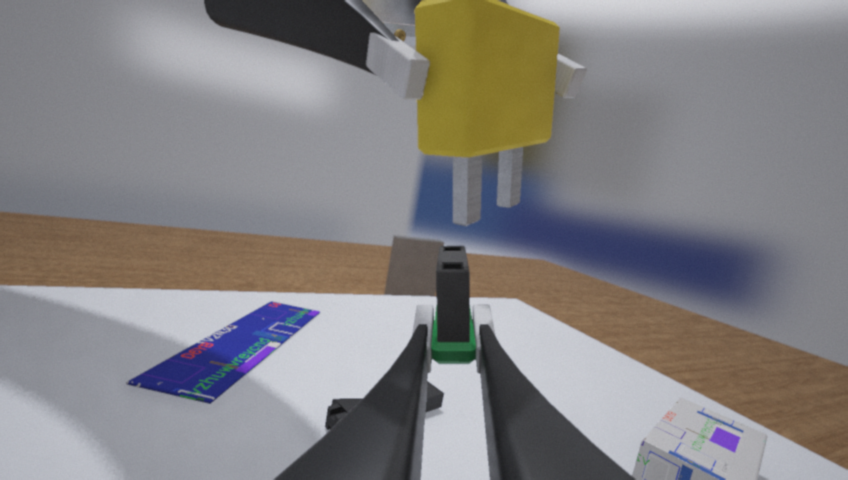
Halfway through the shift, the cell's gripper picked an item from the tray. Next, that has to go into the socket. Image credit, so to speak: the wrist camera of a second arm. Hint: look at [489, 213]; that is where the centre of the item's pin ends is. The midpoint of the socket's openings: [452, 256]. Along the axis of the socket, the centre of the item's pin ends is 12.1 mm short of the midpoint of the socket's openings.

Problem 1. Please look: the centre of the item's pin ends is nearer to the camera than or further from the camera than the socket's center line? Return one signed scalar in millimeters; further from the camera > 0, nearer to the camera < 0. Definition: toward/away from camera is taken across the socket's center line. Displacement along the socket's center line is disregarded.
-1.4
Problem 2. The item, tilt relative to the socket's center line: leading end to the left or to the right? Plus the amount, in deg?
left, 1°
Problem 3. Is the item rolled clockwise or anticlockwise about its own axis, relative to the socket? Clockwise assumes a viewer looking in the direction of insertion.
clockwise
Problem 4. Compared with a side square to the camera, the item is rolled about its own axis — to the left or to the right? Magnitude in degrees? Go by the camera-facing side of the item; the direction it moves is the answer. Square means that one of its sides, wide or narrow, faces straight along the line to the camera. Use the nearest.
left, 29°
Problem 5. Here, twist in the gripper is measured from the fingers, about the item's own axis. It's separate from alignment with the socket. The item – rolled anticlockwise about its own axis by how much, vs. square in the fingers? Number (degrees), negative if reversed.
18
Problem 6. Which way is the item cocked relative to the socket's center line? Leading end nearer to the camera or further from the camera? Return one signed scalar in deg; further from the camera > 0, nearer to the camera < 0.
9
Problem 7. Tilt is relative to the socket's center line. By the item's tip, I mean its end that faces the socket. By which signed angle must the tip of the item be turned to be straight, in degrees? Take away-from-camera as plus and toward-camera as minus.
-9°
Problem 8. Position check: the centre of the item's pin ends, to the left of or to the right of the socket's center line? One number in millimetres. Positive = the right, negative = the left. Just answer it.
10.0
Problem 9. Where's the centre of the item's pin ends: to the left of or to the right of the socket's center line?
right
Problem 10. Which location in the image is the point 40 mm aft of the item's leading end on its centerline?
[495, 47]
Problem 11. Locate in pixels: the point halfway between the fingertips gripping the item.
[507, 82]
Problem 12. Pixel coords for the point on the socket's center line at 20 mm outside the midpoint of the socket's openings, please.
[451, 183]
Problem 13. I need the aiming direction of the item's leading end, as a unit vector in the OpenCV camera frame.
[0.02, 0.95, 0.32]
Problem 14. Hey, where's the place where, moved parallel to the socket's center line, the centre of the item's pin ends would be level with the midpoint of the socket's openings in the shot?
[488, 257]
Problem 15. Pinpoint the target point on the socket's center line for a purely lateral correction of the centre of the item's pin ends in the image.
[451, 213]
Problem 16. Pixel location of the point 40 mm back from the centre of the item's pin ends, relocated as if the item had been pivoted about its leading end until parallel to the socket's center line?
[489, 53]
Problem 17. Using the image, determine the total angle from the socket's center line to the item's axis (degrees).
9°
